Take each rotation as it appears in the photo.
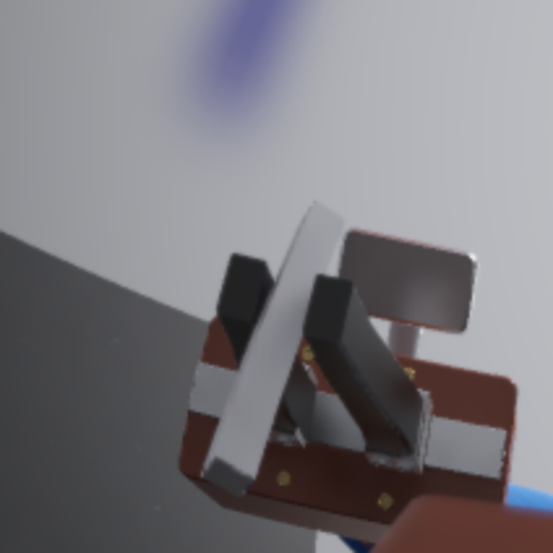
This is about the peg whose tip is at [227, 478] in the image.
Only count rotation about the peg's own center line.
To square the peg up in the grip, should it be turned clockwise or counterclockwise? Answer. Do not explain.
counterclockwise
